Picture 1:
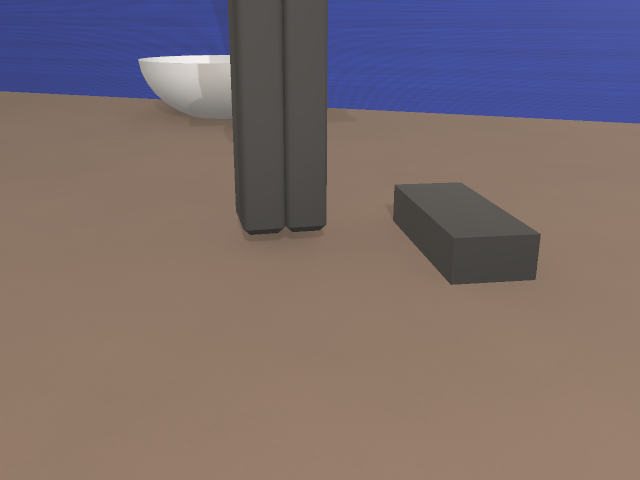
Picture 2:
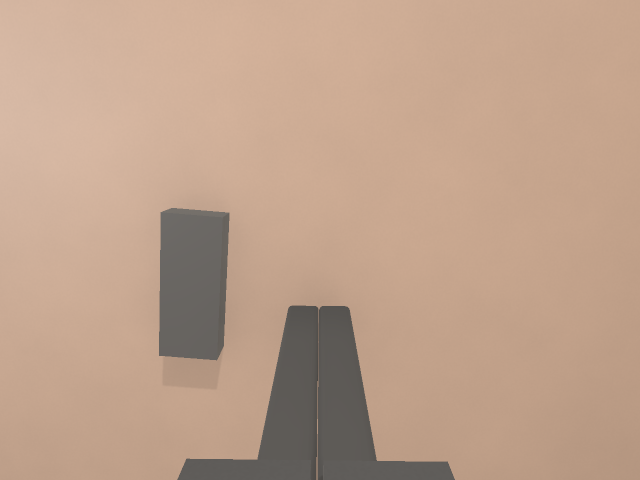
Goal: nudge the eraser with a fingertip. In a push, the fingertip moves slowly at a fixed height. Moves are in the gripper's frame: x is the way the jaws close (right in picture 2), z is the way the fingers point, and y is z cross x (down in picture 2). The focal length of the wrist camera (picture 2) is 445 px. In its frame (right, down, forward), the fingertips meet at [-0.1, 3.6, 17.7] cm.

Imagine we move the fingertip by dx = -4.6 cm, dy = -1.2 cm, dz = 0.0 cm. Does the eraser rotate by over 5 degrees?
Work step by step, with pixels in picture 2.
The push goes from [318, 331] to [202, 301].
In picture 2, it goes mostly left.
The center of mass is at [194, 283].
The push's line passes below the center of mass.
Pushing left, below the center of mass, turns it clockwise.
Answer: Yes
